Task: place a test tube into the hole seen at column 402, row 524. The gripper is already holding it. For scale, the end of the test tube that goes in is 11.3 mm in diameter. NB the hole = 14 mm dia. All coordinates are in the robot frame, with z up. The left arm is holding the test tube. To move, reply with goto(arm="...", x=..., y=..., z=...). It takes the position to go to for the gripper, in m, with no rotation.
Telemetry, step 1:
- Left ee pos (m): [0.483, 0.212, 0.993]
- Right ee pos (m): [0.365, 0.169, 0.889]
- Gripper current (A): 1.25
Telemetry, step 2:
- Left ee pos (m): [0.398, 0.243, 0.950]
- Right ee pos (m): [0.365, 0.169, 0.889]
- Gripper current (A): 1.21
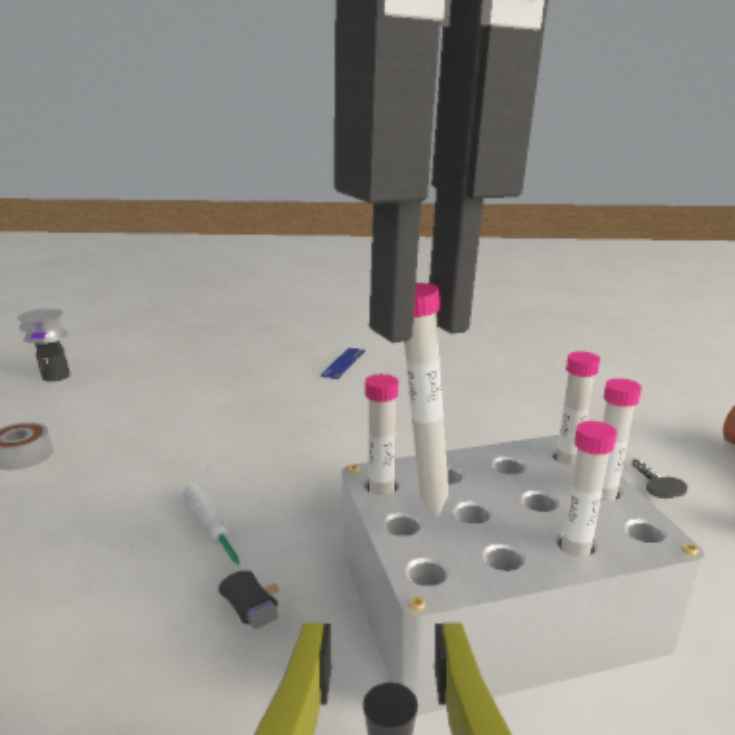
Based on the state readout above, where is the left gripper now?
[0.398, 0.243, 0.950]

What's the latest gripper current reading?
1.21 A
